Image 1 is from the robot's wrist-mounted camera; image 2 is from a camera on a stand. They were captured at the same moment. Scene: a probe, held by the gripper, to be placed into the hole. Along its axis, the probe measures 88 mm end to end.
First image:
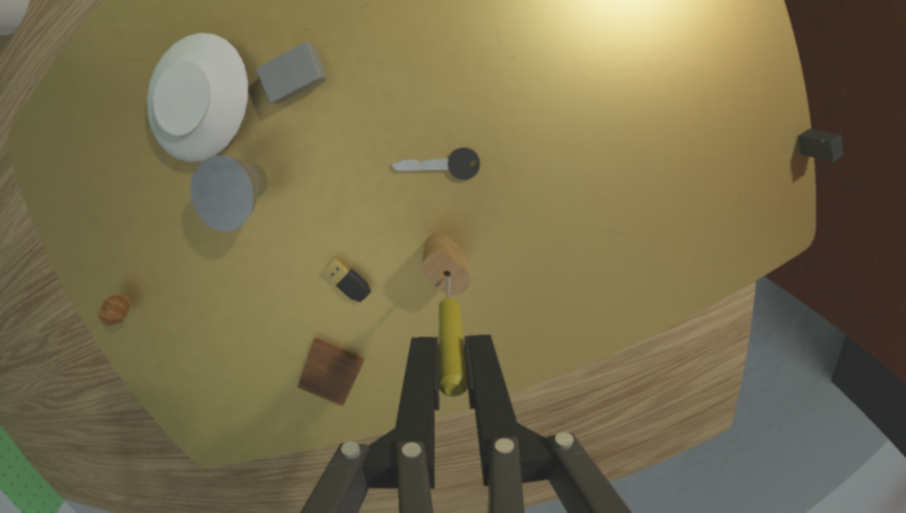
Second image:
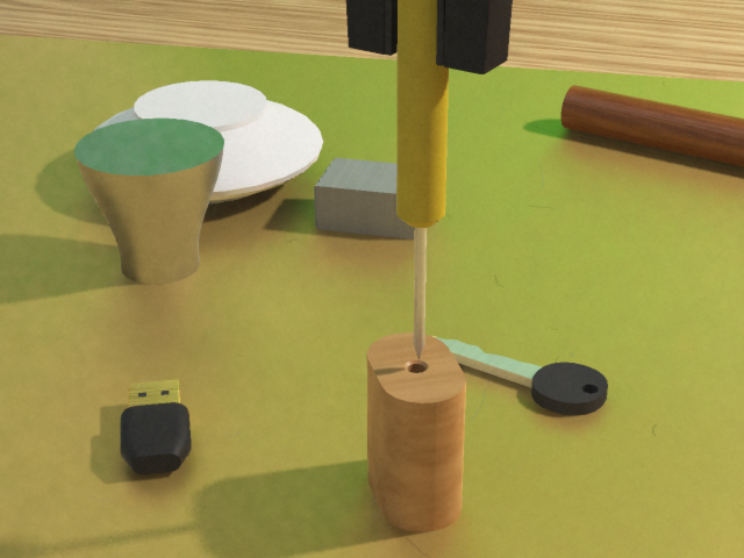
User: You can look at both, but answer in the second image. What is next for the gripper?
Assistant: It's lined up and straight, so guide it straight in.
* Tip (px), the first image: [447, 276]
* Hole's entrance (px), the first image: [446, 274]
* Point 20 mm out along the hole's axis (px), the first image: [447, 291]
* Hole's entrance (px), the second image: [416, 366]
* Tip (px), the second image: [418, 358]
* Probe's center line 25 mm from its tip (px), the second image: [420, 251]
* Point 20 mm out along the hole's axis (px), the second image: [417, 282]
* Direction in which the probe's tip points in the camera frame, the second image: [0.00, 0.88, 0.47]
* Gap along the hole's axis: 2.0 mm
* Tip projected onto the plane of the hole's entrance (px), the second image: [418, 366]
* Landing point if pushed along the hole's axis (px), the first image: [447, 274]
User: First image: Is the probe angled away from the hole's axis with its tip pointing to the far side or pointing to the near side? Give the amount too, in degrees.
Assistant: 0°
